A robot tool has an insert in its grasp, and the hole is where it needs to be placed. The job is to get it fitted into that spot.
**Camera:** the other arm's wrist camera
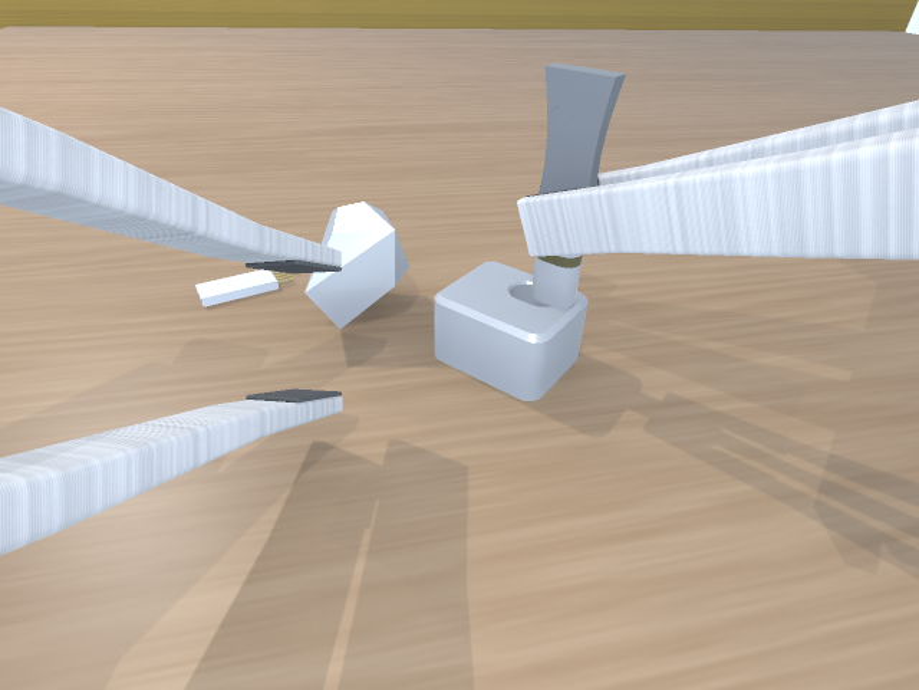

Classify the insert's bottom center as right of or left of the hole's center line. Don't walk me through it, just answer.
Right
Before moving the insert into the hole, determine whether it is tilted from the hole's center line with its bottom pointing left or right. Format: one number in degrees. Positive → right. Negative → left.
0
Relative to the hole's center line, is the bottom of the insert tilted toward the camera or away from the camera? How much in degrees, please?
0 degrees
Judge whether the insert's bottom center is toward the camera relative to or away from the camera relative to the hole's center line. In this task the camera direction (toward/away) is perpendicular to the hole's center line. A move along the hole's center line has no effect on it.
Toward
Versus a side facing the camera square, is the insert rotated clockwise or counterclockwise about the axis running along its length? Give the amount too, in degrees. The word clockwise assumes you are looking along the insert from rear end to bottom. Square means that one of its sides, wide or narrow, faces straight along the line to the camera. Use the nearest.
Clockwise, 25 degrees
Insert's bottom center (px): [552, 298]
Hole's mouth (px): [534, 293]
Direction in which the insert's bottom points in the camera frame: [-0.03, 0.81, 0.58]
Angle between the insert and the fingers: 68 degrees
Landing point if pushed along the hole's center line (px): [552, 298]
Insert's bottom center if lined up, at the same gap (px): [534, 293]
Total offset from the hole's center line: 6 mm
